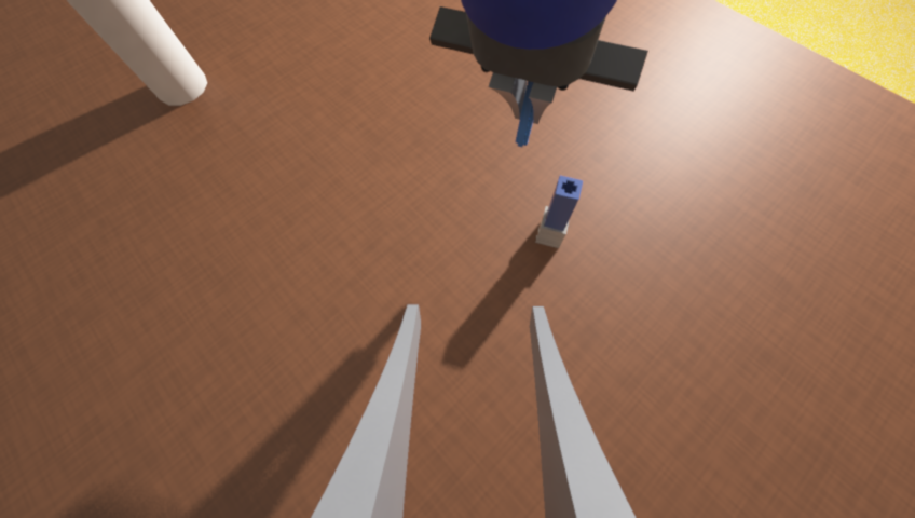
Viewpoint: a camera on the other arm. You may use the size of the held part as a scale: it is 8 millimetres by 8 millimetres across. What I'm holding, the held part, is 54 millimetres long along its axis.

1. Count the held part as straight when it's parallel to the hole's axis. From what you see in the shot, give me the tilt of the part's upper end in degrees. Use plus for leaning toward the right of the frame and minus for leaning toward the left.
2°

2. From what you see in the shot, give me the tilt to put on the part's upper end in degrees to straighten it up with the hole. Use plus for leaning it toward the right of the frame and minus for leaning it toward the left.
-2°
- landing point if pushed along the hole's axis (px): [520, 145]
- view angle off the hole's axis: 36°
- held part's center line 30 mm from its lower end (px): [529, 107]
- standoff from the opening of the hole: 2.7 mm

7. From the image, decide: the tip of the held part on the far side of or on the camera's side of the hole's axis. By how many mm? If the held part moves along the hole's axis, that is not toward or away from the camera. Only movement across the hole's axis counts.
far side, 23.3 mm

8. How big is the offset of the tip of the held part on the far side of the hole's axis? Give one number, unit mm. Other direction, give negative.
23.3
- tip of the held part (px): [521, 142]

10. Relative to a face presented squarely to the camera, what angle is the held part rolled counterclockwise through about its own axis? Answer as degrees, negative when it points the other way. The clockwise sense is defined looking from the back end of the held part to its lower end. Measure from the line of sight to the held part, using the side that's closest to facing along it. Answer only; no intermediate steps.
-6
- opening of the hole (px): [569, 187]

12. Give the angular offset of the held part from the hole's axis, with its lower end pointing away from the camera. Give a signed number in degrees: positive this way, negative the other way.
-2
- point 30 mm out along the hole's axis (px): [581, 156]

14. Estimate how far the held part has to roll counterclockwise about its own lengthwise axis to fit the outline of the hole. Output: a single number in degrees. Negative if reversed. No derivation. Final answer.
3

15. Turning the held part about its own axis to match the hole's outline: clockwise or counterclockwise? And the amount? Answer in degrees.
counterclockwise, 3°

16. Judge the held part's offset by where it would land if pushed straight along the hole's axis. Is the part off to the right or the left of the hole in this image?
The left

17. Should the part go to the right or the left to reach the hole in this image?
The right
